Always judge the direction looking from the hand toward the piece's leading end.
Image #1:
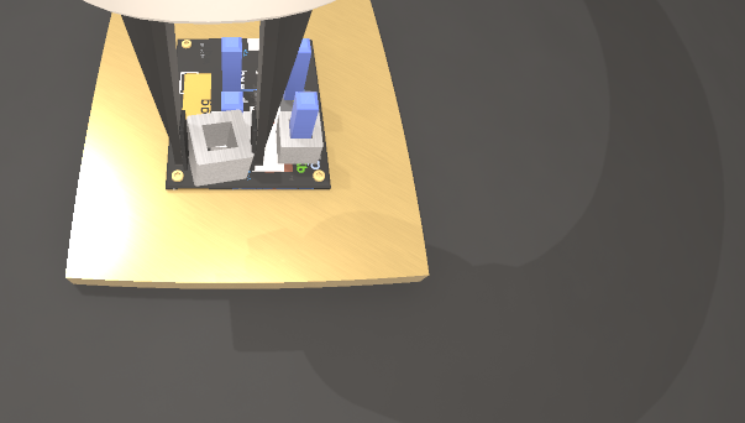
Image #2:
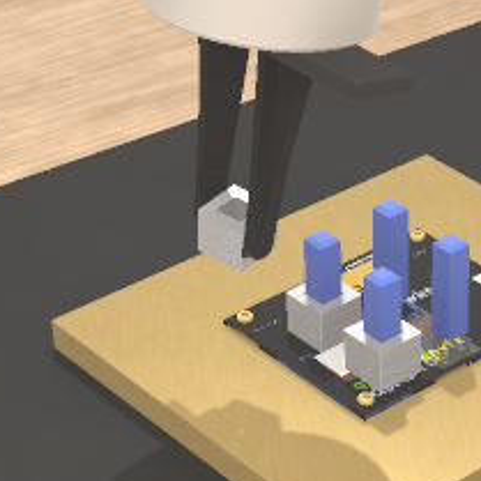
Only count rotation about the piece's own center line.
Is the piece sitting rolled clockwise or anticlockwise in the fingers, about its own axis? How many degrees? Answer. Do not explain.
Anticlockwise, 13°

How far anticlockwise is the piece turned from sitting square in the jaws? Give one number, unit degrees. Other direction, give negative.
+13
